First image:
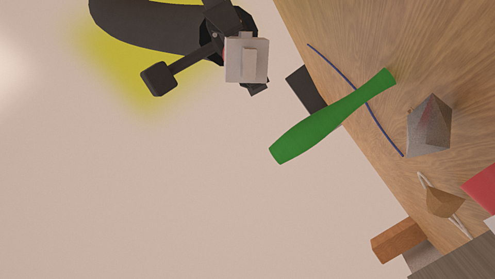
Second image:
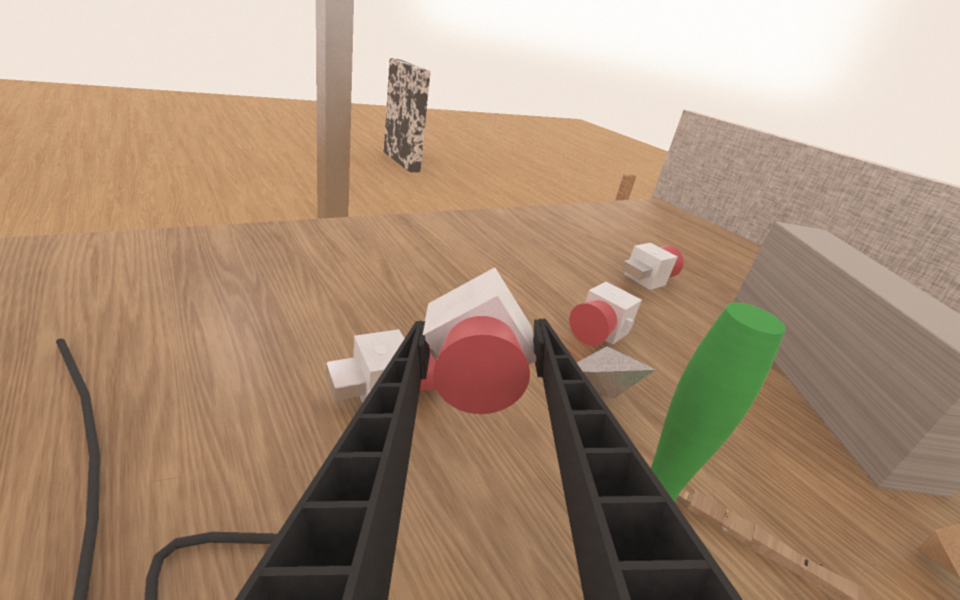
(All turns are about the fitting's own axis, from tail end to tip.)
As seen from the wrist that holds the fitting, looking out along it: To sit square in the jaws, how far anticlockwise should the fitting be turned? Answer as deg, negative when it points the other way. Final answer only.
-30

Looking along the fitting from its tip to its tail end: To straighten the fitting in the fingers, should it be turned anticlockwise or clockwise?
anticlockwise

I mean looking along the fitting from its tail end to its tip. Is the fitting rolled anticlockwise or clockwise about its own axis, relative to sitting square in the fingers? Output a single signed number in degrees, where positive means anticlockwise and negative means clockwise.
30
